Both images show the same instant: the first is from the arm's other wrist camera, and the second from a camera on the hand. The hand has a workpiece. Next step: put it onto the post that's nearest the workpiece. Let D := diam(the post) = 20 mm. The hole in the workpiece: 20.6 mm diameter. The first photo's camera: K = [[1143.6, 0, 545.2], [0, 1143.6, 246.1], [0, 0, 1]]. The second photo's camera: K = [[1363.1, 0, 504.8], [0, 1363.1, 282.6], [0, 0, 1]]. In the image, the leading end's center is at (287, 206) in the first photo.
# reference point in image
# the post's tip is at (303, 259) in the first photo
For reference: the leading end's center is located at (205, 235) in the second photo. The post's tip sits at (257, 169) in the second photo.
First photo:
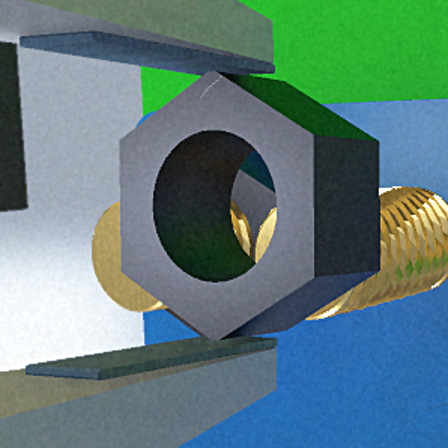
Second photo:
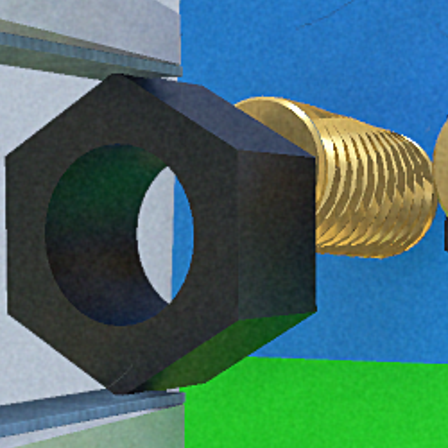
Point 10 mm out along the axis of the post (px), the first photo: (263, 267)
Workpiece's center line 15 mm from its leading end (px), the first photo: (222, 206)
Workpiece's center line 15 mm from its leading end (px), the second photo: (128, 235)
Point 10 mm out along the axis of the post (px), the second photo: (213, 160)
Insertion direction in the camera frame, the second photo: [0.37, 0.03, 0.93]
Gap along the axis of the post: 7.2 mm
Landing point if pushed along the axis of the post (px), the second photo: (237, 238)
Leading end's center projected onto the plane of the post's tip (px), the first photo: (315, 203)
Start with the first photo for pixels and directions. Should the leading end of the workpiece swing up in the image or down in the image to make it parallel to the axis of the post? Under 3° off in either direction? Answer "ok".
Up
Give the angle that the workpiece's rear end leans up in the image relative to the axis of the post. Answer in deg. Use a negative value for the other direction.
4
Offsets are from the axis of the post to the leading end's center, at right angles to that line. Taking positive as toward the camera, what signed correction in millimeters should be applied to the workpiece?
-3.9 mm
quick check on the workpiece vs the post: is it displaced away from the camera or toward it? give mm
toward the camera, 3.9 mm
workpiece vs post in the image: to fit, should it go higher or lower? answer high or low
low
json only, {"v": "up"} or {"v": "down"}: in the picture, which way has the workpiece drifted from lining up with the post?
{"v": "up"}
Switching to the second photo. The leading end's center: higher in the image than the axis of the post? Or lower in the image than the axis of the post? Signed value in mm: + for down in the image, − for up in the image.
9.2
